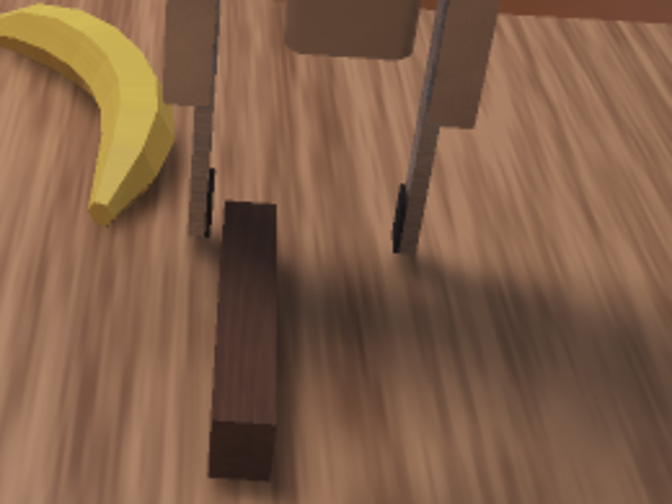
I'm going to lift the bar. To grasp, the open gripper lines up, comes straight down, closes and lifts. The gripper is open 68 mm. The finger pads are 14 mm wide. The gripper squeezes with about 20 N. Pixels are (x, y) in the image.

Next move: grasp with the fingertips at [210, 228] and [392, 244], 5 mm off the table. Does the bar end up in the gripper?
No
